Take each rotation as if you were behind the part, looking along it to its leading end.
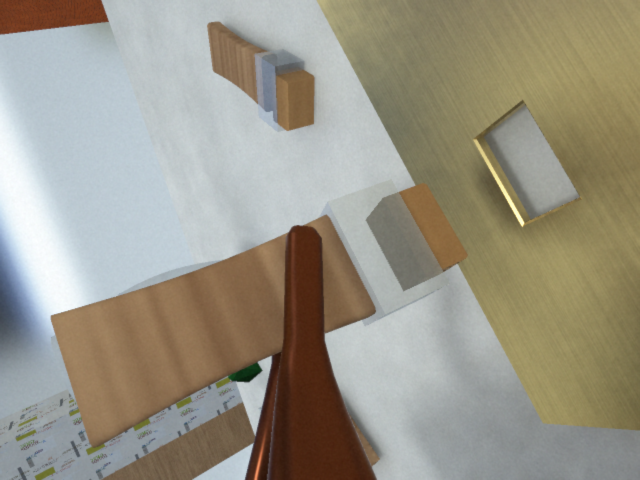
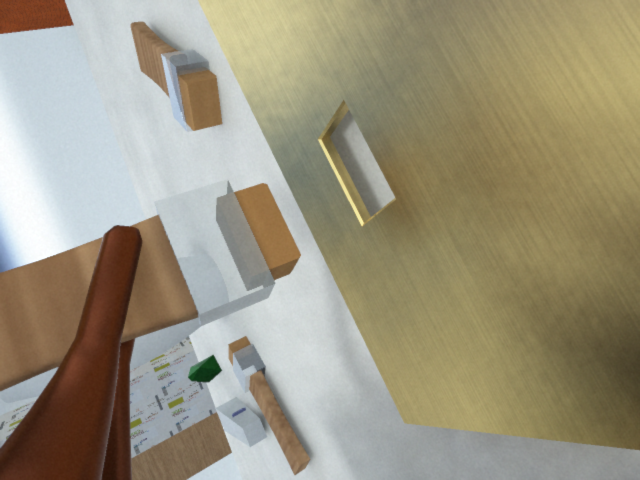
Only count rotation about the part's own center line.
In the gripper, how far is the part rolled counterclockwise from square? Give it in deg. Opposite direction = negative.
-8
